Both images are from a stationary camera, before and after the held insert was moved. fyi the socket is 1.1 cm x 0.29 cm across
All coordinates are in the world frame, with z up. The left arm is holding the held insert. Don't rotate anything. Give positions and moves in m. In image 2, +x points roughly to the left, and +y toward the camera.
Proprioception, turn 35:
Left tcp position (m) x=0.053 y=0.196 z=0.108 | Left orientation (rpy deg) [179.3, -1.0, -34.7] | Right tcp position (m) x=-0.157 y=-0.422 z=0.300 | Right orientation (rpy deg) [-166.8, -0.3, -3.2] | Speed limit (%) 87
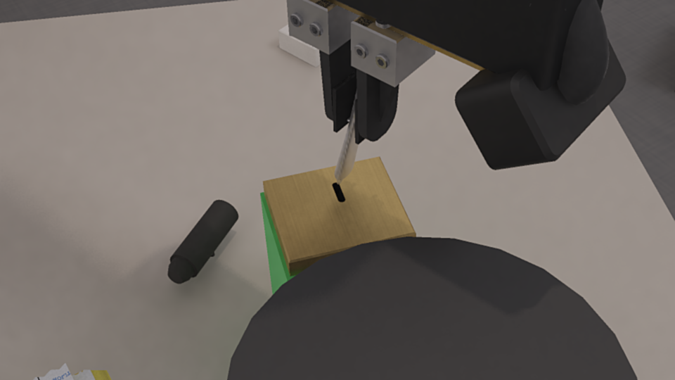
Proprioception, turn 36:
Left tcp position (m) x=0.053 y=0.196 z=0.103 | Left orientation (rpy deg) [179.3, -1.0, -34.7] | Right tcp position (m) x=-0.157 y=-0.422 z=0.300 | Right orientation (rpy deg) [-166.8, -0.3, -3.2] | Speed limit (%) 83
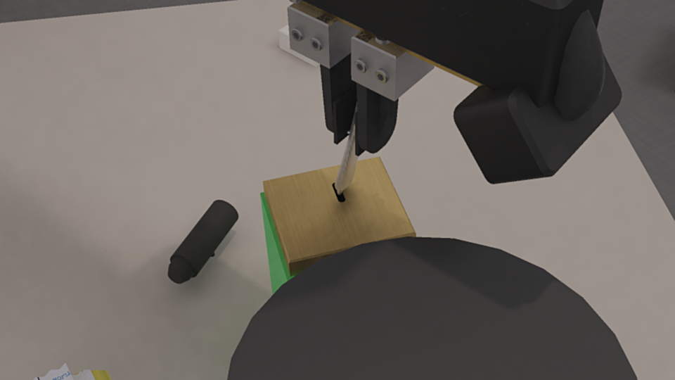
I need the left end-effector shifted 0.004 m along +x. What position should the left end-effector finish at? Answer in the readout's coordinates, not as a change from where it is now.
x=0.057 y=0.196 z=0.103

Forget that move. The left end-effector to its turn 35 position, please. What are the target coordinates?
x=0.053 y=0.196 z=0.108
